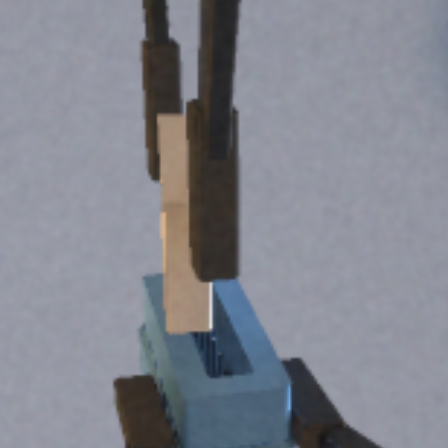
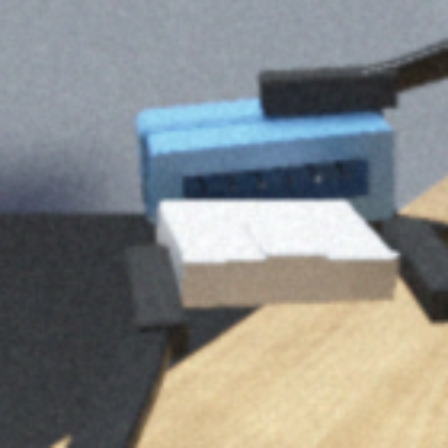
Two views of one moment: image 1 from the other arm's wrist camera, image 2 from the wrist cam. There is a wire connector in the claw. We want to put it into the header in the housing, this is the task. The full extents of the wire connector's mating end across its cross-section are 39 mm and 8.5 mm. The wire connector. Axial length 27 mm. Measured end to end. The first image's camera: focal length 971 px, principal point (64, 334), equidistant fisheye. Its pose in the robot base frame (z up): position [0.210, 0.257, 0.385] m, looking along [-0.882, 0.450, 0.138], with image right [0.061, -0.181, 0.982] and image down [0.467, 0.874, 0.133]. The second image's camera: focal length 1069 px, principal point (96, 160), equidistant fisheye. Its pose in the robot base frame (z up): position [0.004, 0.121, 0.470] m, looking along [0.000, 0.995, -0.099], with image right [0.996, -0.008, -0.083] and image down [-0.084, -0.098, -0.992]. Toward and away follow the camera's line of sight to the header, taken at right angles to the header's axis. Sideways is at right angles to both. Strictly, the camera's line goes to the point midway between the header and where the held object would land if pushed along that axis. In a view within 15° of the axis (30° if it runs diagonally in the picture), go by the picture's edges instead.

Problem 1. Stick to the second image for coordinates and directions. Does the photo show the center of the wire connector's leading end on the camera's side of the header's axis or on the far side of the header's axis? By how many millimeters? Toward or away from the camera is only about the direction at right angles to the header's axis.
far side, 1 mm

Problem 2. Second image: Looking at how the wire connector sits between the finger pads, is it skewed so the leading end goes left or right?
left

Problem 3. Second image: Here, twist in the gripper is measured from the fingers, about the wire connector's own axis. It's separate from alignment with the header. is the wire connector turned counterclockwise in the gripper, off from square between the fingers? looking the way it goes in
no

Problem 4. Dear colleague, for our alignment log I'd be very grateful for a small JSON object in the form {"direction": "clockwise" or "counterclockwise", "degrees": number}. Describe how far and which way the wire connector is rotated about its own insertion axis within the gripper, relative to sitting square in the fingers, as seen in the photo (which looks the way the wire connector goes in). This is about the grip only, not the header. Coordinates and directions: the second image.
{"direction": "clockwise", "degrees": 8}

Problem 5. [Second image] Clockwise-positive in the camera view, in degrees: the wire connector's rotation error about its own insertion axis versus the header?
8°

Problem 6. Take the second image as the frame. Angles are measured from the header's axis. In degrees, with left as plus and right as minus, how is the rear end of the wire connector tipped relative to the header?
-5°

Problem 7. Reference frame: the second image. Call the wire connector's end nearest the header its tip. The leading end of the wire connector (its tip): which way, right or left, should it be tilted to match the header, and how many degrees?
Right, 5°
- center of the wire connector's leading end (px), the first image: (184, 278)
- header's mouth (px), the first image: (210, 325)
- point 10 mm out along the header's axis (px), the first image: (209, 280)
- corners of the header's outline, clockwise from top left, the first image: (171, 284), (211, 280), (255, 373), (208, 378)
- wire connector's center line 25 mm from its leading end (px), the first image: (183, 165)
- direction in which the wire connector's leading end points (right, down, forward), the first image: [0.07, 0.83, 0.56]
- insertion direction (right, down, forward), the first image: [0.08, 0.87, 0.49]
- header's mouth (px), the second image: (277, 186)
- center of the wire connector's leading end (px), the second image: (253, 221)
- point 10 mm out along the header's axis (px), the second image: (287, 205)
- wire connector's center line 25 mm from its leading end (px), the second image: (289, 276)
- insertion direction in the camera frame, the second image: [-0.05, -0.35, 0.94]
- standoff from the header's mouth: 7 mm
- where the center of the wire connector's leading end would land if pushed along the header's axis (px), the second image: (246, 206)
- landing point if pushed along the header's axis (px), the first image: (185, 311)
